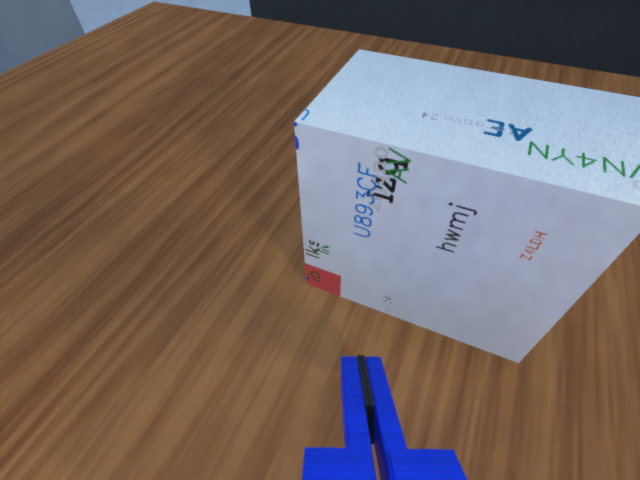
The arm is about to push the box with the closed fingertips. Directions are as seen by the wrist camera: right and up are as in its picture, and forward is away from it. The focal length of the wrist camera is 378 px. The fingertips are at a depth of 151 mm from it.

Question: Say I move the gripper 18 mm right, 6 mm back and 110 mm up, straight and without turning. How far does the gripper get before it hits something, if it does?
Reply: About 42 mm

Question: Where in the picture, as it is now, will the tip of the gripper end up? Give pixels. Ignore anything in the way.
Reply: (408, 88)
